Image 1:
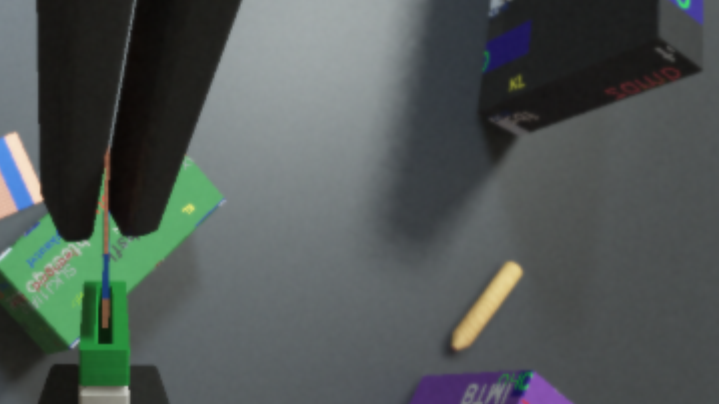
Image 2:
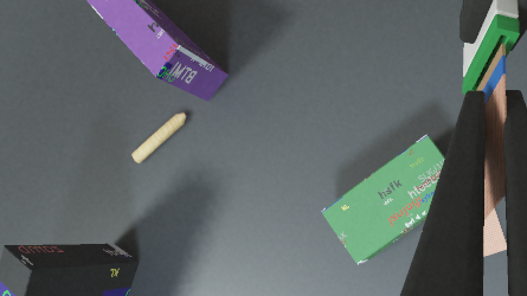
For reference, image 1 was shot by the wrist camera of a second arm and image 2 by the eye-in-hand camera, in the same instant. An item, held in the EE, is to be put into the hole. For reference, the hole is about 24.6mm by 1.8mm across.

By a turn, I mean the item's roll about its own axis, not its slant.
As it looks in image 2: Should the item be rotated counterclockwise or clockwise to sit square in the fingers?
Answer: Counterclockwise

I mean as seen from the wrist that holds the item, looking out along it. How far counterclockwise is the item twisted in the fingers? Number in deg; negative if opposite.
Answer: -20

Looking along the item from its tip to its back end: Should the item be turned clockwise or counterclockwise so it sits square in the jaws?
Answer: Clockwise
